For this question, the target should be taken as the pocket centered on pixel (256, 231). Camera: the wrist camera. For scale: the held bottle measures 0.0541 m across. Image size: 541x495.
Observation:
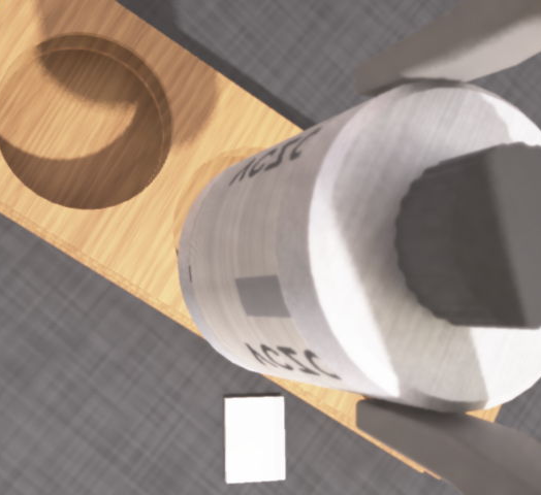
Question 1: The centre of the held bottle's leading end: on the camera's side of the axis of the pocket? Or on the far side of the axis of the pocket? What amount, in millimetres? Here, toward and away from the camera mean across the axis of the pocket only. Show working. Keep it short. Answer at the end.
Leading end at (277, 264), pocket at (256, 231)
Gap along the axis ≈ 72.6 mm
Pushed straight in, it lands at (193, 277)
Its miss has a component of 72.3 px towards the camera
Scale that way ≈ 2.66 px/mm
Offset = 72.3 / 2.66 = 27.2 mm
So: 27.2 mm to the camera's side
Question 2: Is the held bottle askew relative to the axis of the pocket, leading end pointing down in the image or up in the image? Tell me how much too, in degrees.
1° up
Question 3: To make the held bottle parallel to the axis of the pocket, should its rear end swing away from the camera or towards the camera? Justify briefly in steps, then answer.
If it were straight, the held bottle would be seen about 24° from end-on
It's seen about 28° from end-on
Its rear end leans 28 - 24 = 4° away from the camera, so its leading end points towards the camera
So: towards
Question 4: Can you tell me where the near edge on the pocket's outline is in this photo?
(175, 249)
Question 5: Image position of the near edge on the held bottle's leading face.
(185, 286)
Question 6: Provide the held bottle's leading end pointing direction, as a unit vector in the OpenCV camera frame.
[-0.29, 0.08, 0.95]
